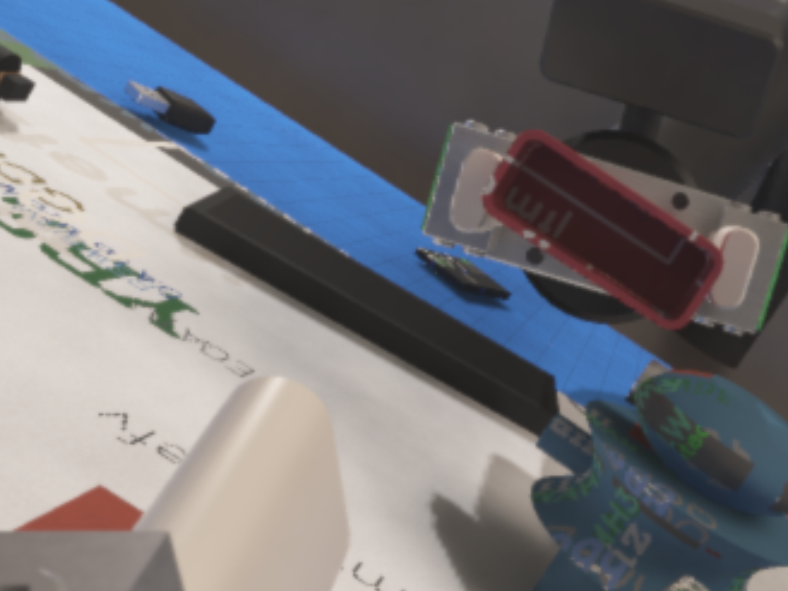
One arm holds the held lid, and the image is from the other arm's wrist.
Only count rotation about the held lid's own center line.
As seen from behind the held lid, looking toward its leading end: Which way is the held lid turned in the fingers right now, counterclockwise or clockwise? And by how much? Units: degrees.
counterclockwise, 16.4 deg
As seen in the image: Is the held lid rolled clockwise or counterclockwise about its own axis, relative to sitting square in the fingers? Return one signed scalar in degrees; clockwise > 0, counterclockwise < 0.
16.4
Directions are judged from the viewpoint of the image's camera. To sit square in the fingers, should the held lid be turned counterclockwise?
yes
